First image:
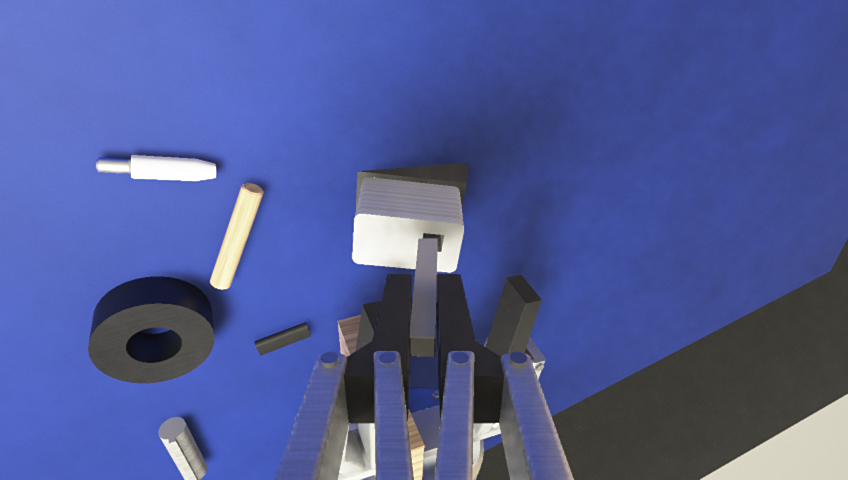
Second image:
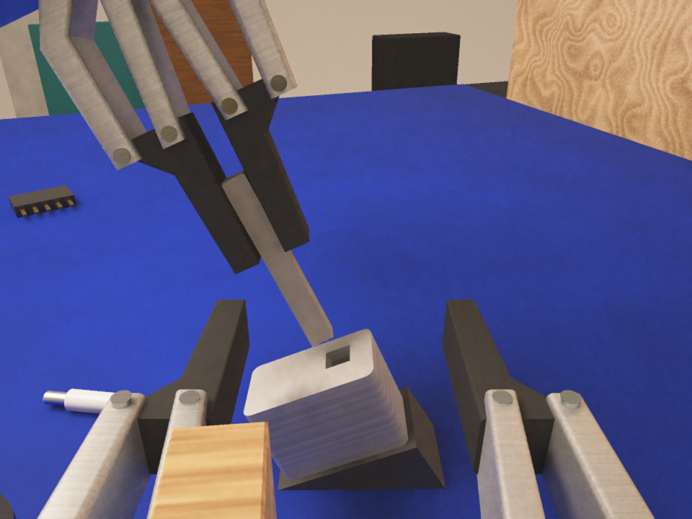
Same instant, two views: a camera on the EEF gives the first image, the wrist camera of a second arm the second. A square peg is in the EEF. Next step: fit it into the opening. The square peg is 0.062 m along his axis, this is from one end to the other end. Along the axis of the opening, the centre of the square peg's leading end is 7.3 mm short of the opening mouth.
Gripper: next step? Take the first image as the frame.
Swing the square peg's rear end 6.0° away from the camera, pivoting on its tip. Turn it 7.0° clockwise, as seen from its rear end. Shift the square peg 1.9 mm right and 3.4 mm away from the camera. Then slide it straight in.
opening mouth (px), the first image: (432, 242)
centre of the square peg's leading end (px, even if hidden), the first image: (428, 246)
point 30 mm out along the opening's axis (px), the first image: (433, 288)
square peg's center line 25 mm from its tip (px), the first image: (426, 280)
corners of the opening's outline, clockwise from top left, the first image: (423, 233), (444, 235), (441, 252), (420, 250)
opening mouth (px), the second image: (337, 356)
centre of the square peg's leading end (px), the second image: (322, 337)
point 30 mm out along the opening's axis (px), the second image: (300, 286)
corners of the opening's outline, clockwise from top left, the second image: (326, 353), (349, 344), (350, 360), (325, 369)
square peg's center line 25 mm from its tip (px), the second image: (288, 276)
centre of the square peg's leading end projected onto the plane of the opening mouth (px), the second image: (331, 353)
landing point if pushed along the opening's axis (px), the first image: (427, 236)

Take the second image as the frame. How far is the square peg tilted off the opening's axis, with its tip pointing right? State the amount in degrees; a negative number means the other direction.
1.0
